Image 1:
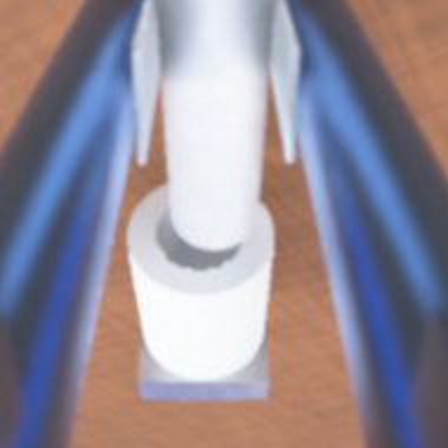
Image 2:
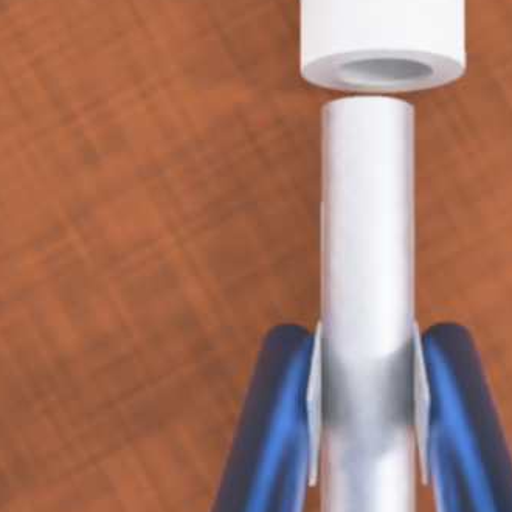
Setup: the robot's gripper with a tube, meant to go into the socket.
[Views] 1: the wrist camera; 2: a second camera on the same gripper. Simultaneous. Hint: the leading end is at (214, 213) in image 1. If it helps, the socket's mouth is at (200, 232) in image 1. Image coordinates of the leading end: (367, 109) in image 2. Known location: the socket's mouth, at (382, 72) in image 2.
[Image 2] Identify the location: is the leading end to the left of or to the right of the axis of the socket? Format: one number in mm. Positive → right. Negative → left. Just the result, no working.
-3.2
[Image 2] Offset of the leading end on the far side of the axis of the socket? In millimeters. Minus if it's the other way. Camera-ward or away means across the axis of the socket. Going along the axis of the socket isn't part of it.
0.1
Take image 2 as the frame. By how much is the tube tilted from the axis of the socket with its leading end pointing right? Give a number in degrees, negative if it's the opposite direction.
0
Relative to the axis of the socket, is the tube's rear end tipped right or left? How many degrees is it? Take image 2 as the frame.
0°
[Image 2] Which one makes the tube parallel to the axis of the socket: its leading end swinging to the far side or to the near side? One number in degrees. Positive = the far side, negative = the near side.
-2
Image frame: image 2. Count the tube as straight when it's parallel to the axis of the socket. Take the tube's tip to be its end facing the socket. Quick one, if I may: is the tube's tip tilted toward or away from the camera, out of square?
Away
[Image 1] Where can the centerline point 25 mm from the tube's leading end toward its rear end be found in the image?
(214, 142)
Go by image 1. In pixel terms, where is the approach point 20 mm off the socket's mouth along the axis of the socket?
(198, 179)
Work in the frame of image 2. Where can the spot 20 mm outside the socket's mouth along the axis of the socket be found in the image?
(383, 168)
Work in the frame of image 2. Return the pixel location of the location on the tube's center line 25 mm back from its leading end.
(367, 229)
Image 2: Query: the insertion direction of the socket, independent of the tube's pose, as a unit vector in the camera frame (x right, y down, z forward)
[-0.01, -1.00, 0.02]
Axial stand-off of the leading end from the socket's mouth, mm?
7.7 mm
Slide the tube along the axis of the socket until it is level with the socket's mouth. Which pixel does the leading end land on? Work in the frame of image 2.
(367, 72)
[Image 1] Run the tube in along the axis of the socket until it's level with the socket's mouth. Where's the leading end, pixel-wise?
(214, 232)
